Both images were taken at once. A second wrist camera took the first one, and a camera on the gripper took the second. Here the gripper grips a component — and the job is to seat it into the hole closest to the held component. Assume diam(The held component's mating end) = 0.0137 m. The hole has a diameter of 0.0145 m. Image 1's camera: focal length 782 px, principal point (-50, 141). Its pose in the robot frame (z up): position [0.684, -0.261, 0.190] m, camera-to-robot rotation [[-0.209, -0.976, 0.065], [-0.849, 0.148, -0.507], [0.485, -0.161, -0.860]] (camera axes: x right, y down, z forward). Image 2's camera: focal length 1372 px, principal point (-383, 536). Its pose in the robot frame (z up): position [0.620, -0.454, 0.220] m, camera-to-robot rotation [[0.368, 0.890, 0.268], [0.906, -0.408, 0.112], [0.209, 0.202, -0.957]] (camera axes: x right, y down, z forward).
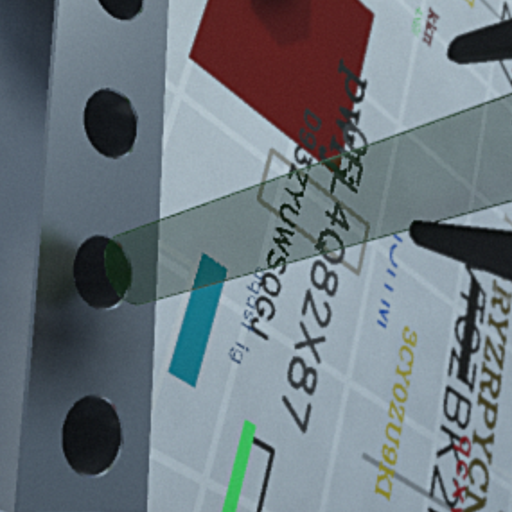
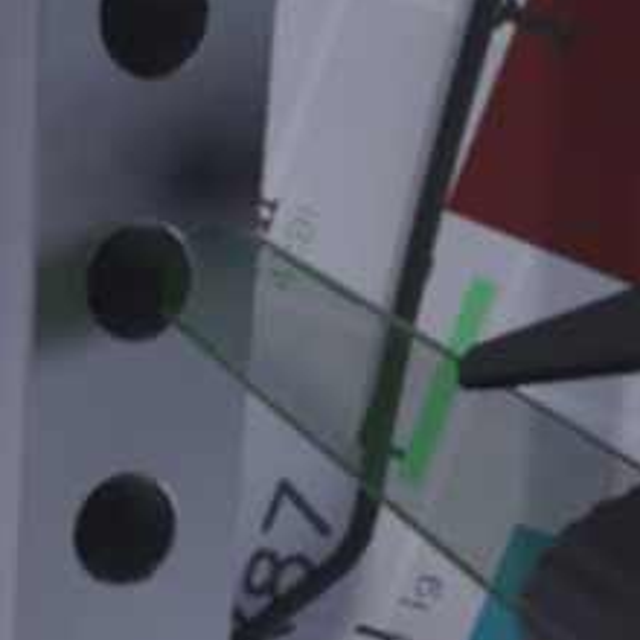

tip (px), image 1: (125, 270)
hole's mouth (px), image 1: (103, 272)
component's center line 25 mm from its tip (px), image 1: (244, 232)
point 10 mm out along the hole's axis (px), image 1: (137, 271)
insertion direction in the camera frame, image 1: [-0.49, 0.16, 0.86]
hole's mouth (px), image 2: (141, 281)
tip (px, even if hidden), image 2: (214, 280)
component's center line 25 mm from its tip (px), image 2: (315, 353)
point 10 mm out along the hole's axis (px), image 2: (190, 284)
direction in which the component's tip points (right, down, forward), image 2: [-0.02, -0.46, 0.89]
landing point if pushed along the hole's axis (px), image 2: (163, 278)
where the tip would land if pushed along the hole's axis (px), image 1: (91, 271)
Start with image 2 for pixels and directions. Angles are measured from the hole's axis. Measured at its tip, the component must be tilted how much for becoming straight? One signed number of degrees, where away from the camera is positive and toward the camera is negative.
-10.1°
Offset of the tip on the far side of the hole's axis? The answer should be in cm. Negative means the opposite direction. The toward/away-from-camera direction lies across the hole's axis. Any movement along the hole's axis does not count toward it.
0.3
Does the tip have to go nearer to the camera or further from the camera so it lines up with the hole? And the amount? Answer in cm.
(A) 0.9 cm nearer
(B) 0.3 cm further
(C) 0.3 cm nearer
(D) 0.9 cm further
C
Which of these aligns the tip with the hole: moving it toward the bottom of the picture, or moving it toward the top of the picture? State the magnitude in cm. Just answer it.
0.0 cm
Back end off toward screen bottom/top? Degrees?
Toward screen bottom, 15.8°
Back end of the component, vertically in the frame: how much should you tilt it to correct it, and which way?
15.8°, up
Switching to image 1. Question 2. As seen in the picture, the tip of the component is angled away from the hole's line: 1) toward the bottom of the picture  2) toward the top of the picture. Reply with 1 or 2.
1
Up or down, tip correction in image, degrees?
Up 13.3°
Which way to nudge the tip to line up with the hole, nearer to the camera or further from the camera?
further
